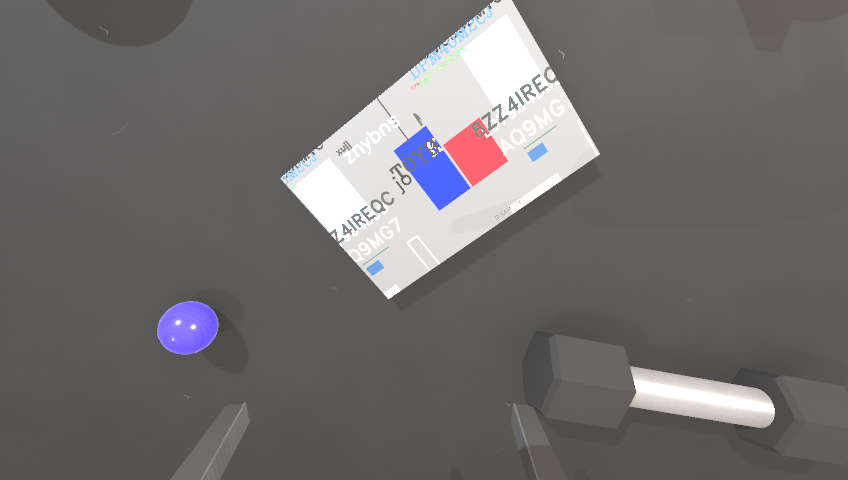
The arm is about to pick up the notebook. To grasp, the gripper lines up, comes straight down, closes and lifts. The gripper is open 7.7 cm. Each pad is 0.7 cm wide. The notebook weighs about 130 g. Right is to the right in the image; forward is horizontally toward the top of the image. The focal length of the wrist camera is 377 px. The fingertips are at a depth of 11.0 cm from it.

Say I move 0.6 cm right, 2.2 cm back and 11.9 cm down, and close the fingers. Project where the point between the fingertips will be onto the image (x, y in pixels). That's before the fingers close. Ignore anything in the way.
[409, 287]

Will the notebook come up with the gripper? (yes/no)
no
